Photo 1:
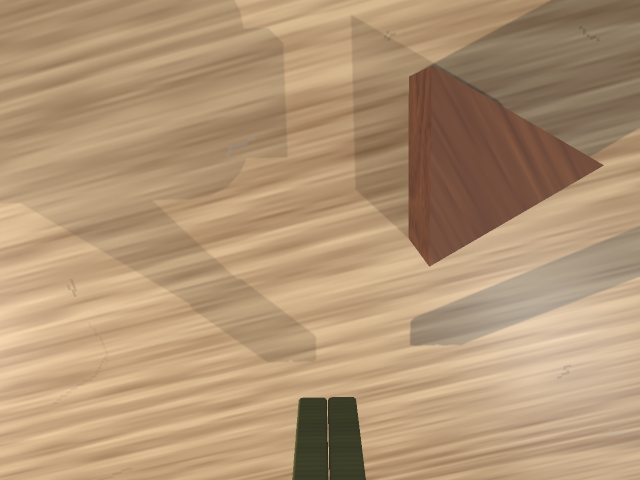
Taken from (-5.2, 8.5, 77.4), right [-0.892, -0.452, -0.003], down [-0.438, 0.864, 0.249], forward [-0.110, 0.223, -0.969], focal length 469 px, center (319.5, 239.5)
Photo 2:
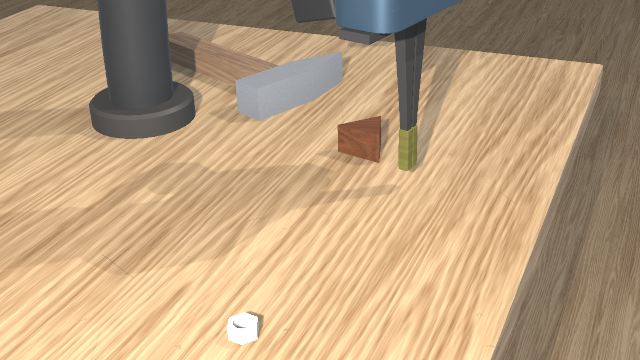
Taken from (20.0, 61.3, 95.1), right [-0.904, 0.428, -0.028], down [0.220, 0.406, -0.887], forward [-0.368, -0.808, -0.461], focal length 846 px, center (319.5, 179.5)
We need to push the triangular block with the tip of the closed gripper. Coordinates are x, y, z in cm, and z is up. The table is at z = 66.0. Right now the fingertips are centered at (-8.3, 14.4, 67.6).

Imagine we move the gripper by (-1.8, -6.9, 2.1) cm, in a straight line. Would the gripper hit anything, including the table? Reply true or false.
false
